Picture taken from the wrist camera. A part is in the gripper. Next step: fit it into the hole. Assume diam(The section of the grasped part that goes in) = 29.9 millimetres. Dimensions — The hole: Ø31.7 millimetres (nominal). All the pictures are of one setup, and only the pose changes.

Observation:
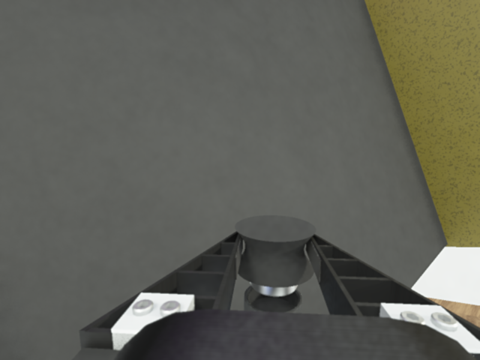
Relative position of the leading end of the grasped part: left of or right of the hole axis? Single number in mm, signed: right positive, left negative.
0.2
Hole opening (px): (272, 295)
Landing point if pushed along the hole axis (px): (273, 295)

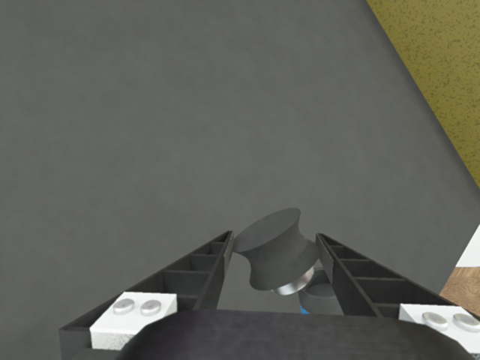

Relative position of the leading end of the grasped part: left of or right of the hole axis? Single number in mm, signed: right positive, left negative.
-19.6
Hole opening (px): (324, 280)
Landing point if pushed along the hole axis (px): (294, 291)

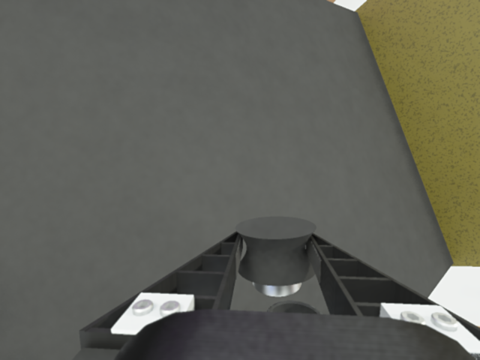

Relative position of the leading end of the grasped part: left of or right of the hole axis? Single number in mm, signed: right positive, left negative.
-11.8
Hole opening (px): (295, 315)
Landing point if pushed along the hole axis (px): (276, 317)
